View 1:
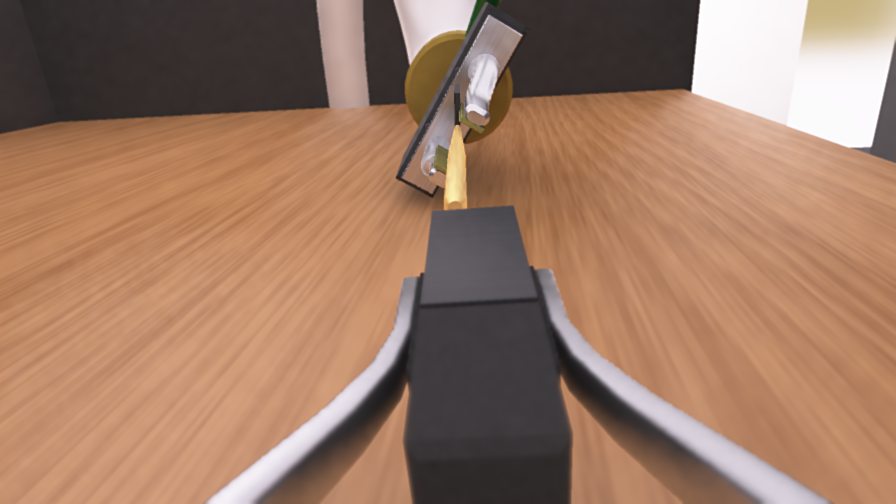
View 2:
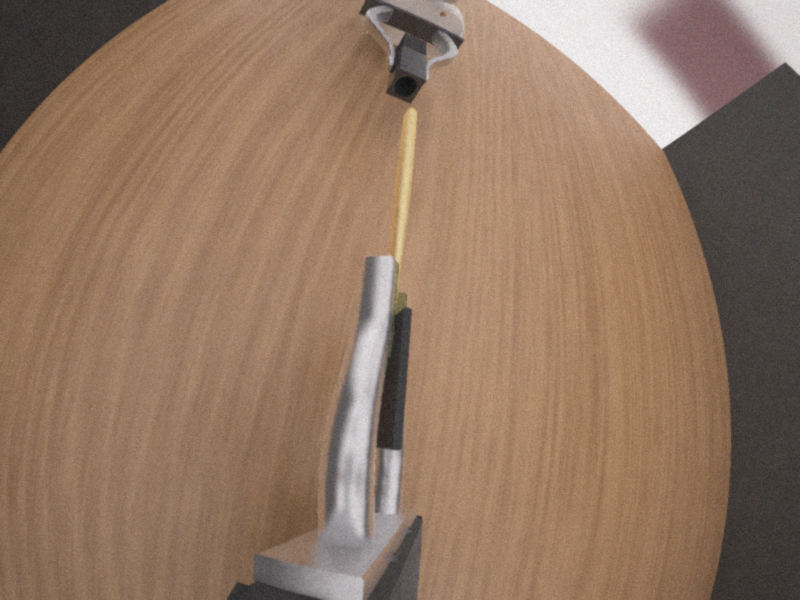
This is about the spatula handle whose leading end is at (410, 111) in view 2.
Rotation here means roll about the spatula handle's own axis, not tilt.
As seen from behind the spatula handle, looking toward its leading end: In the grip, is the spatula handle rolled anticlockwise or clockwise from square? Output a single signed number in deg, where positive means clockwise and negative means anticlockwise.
+30.3
